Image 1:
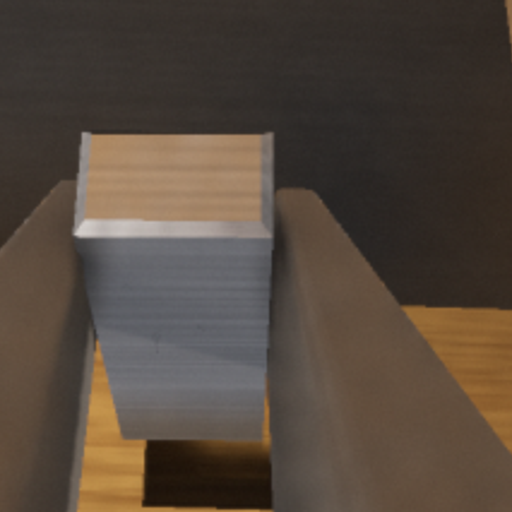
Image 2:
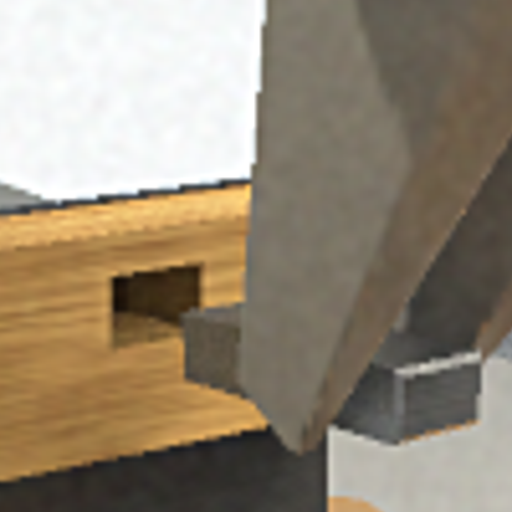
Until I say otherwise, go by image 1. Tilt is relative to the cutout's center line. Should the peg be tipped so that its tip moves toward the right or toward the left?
Its tip should move toward the left.

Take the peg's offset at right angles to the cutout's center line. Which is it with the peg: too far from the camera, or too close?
Too far from the camera, 2.5 mm.

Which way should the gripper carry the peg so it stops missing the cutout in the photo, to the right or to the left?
It should carry it to the right.
